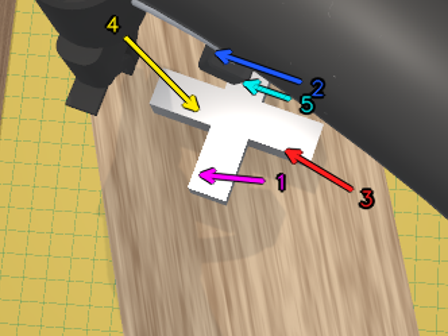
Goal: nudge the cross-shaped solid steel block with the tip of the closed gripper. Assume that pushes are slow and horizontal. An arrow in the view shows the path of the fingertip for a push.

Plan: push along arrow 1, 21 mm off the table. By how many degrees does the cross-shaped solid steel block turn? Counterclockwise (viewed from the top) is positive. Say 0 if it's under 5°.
-22
